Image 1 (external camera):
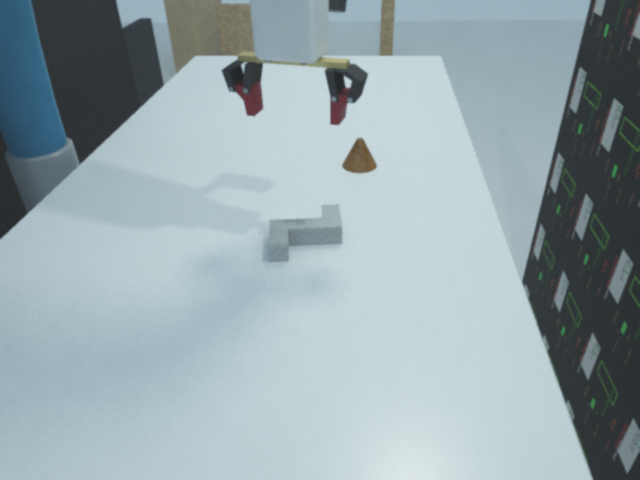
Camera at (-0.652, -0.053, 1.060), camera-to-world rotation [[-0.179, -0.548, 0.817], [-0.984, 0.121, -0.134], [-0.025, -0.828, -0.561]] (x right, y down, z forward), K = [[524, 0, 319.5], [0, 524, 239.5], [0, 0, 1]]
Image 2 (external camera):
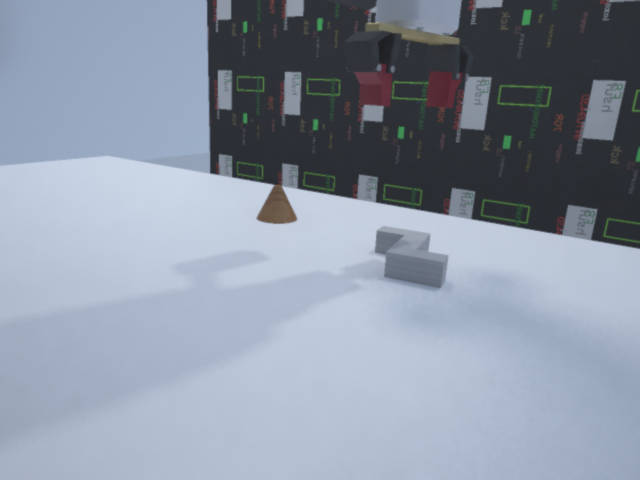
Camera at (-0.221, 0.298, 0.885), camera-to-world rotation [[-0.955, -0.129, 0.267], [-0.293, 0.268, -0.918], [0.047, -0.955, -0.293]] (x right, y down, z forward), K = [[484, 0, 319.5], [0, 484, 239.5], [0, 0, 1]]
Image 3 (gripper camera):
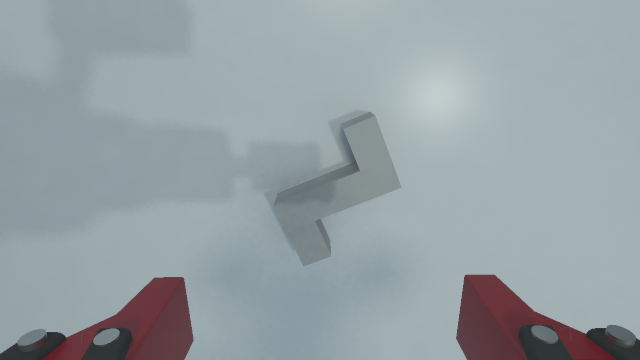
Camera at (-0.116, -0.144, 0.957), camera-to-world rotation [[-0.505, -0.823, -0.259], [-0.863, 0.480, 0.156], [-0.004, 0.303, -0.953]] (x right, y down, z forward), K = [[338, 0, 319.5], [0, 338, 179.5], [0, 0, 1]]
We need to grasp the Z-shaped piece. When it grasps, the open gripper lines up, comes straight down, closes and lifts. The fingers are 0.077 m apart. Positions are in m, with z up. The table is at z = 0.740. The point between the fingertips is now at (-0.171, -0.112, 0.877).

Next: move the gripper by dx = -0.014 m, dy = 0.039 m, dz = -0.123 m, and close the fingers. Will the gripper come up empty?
No.

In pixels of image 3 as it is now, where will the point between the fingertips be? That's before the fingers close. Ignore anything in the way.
(282, 224)
